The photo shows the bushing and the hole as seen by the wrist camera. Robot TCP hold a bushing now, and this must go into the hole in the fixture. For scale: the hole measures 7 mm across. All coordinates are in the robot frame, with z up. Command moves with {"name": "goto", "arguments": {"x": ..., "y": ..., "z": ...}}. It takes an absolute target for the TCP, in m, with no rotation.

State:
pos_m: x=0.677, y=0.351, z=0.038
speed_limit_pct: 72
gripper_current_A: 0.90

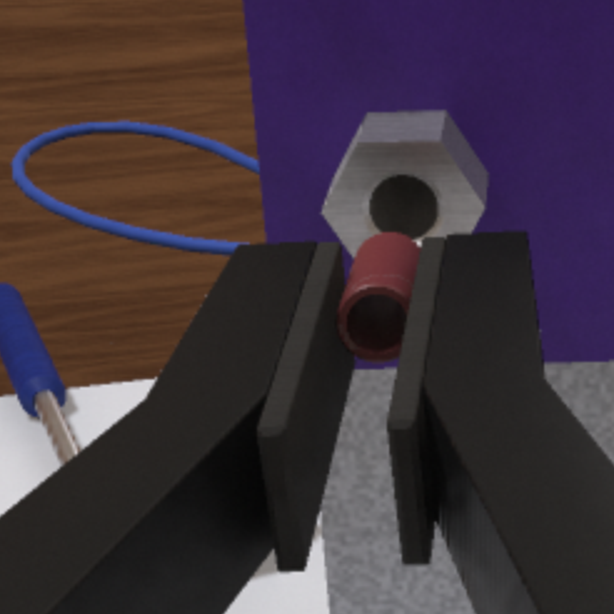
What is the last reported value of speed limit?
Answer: 72%
